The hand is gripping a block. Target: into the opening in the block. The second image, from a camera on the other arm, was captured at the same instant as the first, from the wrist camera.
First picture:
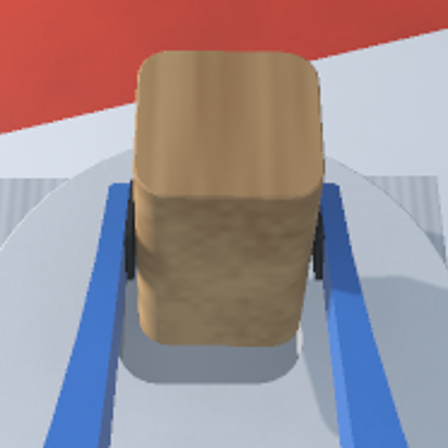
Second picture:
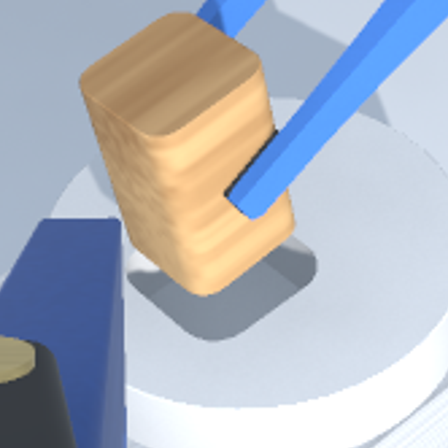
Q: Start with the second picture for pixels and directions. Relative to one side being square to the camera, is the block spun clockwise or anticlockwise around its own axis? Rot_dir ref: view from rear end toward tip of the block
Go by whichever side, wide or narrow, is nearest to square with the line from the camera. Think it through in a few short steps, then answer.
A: Across its tip, its midline runs from [160, 269] to [261, 192]
Square to the camera, that would run from [146, 247] to [276, 212]
So it's rolled about 29° anticlockwise
=> anticlockwise
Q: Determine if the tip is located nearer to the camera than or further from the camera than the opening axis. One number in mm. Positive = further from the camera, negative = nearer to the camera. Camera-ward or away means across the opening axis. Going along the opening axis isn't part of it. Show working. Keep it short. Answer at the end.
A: The second picture: tip at [211, 230], opening at [220, 266]
The first picture: tip at [219, 276], opening at [209, 297]
Let g be the gap along the axis, d the offset away from the second picture's camera, and s the offset to the right in the second picture
s ≈ -0.8 mm
In the second picture it looks 6.7 mm out along the axis: 0.68 g + 0.73 d = 6.7
In the first picture it looks 3.2 mm out along the axis: 0.42 g - 0.53 d - 0.73 s = 3.2
Solving: g = 8.2 mm, d = 1.6 mm
=> 1.6
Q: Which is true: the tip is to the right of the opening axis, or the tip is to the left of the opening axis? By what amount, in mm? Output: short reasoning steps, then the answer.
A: Tip at [211, 230], opening at [220, 266]
Gap along the axis ≈ 8.1 mm
Pushed straight in, it lands at [215, 261]
Its miss has a component of 4.4 px to the left
Scale that way ≈ 5.46 px/mm
Offset = 4.4 / 5.46 = 0.8 mm
=> left, 0.8 mm
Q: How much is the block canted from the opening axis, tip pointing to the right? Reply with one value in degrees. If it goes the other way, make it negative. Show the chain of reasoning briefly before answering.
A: Tip at [211, 230]
30 mm back along its center line: [179, 111]
If it were straight, that would be at [195, 105]
The difference has a component of 16.2 px to the left
At about 5.99 px/mm, that's 16.2 / 5.99 = 2.7 mm
Its rear end leans asin(2.7 / 30) = 5° that way, so its tip points to the right
=> 5
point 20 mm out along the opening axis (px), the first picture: [208, 239]
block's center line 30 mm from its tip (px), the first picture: [226, 161]
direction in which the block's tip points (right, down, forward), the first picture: [-0.03, 0.61, 0.79]
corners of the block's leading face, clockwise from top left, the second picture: [119, 236], [218, 161], [306, 224], [203, 305]
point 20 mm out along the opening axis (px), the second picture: [210, 188]
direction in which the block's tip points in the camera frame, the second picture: [0.20, 0.69, 0.69]
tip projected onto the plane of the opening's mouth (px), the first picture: [219, 298]
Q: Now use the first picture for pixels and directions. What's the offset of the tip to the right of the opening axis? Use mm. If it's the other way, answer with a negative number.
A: 1.7
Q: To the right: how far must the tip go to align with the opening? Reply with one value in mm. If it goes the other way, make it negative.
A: -1.7
